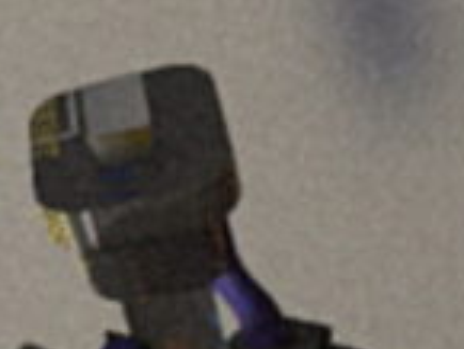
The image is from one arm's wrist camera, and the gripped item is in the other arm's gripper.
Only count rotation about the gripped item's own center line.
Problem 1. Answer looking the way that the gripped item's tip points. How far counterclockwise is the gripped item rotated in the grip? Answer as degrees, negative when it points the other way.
-30
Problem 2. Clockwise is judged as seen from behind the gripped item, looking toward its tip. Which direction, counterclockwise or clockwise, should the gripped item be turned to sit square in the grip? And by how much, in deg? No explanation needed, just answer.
Counterclockwise, 30°
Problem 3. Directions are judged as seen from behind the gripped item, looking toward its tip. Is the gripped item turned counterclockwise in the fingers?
No
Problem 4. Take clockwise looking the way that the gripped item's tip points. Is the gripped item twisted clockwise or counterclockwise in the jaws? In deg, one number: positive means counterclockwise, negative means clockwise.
-30
